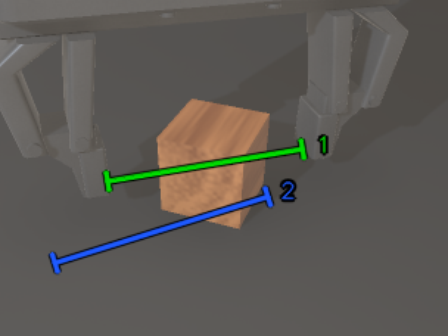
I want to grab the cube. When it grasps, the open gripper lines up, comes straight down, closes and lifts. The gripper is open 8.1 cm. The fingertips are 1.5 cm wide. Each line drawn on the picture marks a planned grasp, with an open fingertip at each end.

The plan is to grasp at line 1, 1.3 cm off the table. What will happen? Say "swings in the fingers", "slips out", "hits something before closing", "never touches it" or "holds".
holds
